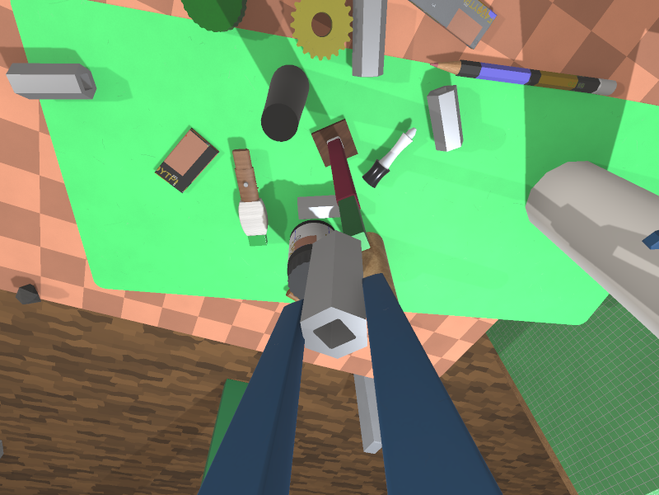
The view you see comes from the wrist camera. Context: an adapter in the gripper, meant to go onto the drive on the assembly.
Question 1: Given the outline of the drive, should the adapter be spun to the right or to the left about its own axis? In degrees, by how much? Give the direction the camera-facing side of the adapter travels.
right, 13.1°
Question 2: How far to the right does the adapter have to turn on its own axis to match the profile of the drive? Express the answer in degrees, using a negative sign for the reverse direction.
13.1
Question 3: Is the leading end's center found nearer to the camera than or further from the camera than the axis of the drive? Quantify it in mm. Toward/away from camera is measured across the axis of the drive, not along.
nearer, 4.7 mm
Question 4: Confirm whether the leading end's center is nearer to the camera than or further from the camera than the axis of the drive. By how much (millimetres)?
nearer, 4.7 mm
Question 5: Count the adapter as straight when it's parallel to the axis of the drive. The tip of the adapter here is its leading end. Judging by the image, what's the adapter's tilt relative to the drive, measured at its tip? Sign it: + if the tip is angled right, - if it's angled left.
5.3°
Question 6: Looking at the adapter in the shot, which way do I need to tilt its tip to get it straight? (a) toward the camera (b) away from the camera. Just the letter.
a
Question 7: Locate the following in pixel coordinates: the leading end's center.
(337, 253)
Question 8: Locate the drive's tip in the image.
(357, 243)
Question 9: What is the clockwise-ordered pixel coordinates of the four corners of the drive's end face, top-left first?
(343, 239), (363, 231), (370, 247), (351, 254)
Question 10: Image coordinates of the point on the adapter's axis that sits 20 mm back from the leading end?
(336, 283)
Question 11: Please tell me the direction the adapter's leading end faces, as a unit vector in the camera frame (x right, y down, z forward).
[0.04, -0.54, 0.84]
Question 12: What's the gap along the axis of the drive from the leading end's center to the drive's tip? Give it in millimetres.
11.2 mm
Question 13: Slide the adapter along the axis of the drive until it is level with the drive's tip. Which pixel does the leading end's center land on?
(336, 238)
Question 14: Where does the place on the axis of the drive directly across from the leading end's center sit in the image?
(360, 258)
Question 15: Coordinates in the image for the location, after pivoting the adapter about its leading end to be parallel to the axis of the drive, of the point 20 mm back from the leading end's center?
(342, 284)
